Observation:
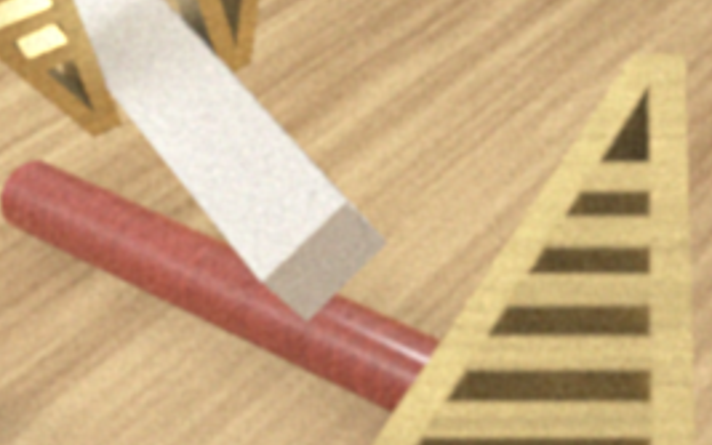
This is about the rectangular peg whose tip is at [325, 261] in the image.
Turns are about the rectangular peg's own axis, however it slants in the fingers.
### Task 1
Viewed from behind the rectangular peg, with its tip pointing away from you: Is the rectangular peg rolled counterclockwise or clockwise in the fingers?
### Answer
clockwise
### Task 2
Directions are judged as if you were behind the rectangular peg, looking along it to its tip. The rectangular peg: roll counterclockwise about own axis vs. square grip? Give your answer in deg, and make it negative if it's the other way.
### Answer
-22
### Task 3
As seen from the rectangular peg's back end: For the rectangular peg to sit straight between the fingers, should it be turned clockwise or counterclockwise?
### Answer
counterclockwise
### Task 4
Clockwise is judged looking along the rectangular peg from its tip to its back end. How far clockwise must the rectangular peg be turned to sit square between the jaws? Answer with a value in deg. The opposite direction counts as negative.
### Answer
22
